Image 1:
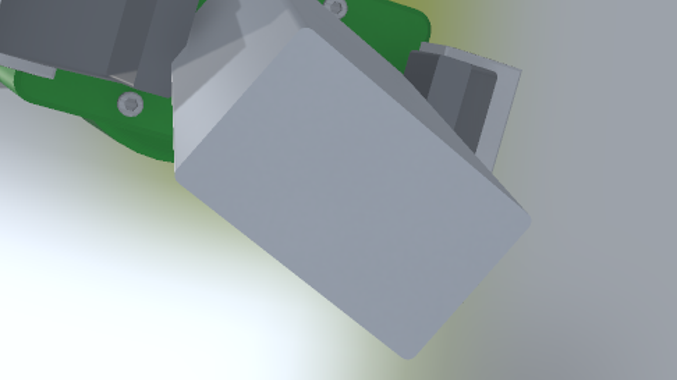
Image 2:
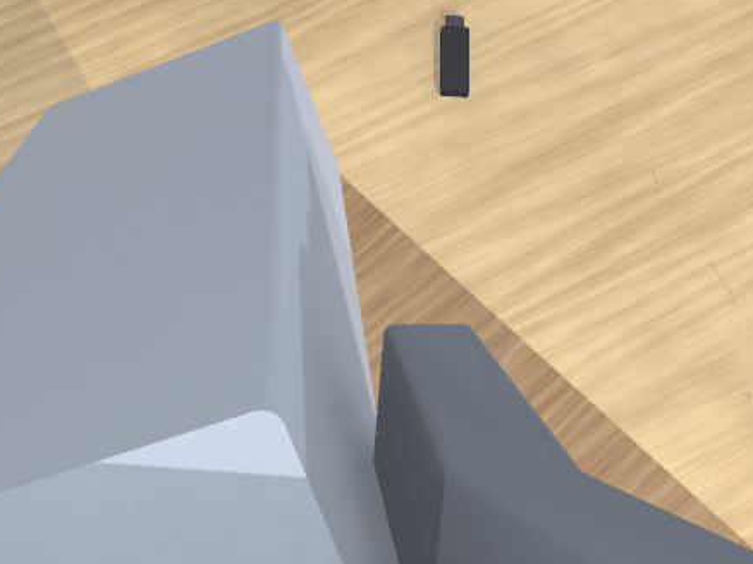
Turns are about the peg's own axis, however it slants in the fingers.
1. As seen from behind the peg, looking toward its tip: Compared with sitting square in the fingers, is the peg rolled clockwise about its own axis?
No

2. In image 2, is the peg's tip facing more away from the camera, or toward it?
Away
